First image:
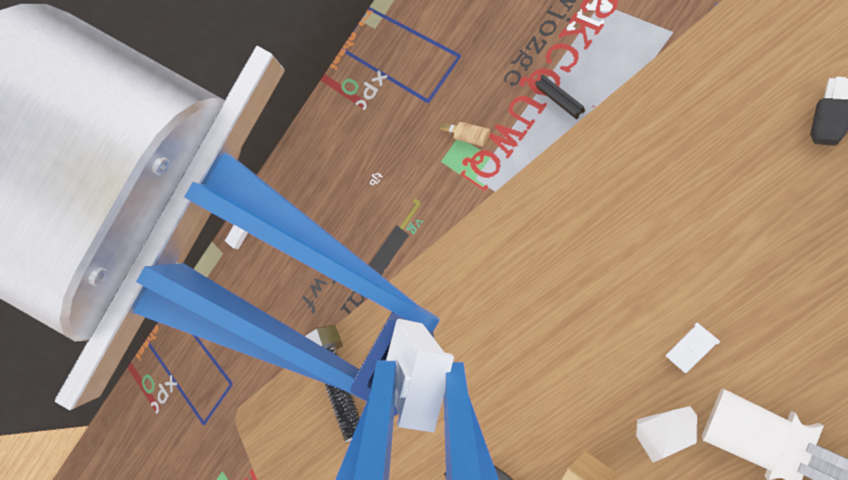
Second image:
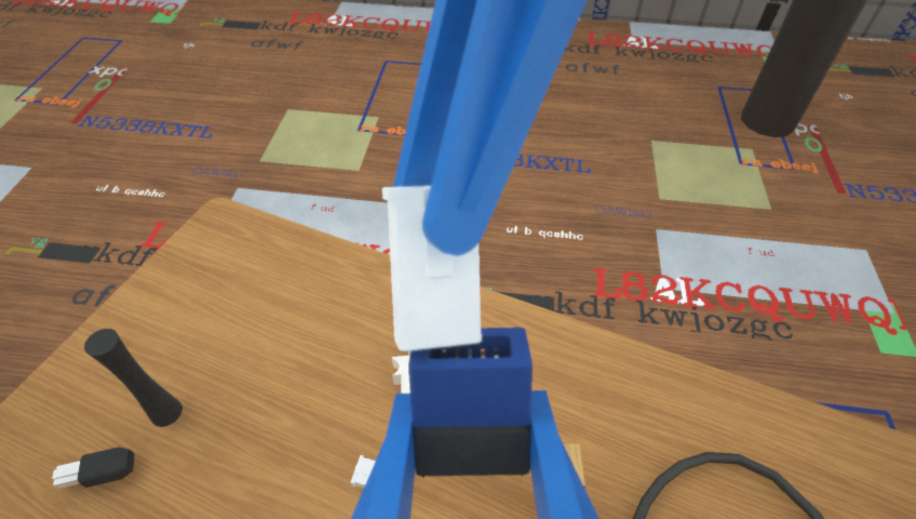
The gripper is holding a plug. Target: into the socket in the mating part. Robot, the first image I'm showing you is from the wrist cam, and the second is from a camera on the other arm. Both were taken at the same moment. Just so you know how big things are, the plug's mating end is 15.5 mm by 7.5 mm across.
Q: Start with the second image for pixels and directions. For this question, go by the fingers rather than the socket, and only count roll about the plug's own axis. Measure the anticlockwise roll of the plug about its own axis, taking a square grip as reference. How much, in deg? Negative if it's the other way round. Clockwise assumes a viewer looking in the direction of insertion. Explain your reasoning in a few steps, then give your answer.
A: Across its tip, its midline runs from (397,346) to (476,337)
Square in the fingers, that would run from (399,349) to (472,335)
So it's rolled about 13° clockwise
=> -13
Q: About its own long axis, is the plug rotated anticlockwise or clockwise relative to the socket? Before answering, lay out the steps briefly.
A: Across its tip, its midline runs from (397,346) to (476,337)
Matched to the socket, that would run from (396,343) to (478,340)
So it's rolled about 15° anticlockwise
=> anticlockwise
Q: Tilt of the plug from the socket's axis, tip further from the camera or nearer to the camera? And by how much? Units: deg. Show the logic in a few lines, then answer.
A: Tip at (437,341)
10 mm back along its center line: (435,290)
If it were straight, that would be at (435,294)
The difference has a component of 5.3 px further from the camera
At about 2.33 px/mm, that's 5.3 / 2.33 = 2.3 mm
Its rear end leans asin(2.3 / 10) = 13° that way, so its tip points nearer to the camera
=> 13 degrees nearer
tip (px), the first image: (403,348)
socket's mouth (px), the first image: (392,367)
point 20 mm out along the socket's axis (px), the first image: (387,389)
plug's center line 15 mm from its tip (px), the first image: (413,368)
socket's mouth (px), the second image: (469,347)
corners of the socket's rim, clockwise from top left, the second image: (429,337), (509,335), (513,357), (426,359)
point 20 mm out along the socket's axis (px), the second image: (467,249)
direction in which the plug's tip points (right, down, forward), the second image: [0.03, 0.99, 0.14]
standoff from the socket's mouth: 1.3 mm
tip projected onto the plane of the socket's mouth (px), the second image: (437,347)
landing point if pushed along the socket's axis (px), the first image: (403,347)
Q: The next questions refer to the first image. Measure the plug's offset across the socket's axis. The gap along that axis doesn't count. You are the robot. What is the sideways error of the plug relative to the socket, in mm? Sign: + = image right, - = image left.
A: +2.9 mm
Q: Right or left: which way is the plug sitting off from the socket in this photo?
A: right
